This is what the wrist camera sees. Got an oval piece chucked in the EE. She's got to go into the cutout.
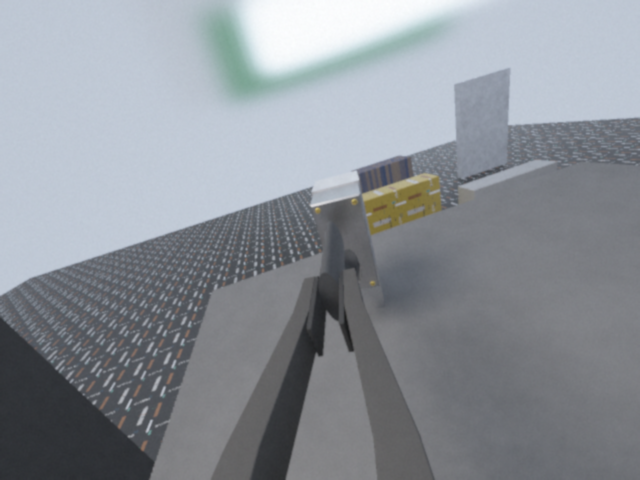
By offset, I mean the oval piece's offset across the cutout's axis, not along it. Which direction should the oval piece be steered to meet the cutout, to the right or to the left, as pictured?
It should be steered to the right.

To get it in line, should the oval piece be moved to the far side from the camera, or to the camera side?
To the far side from the camera, 39 mm.
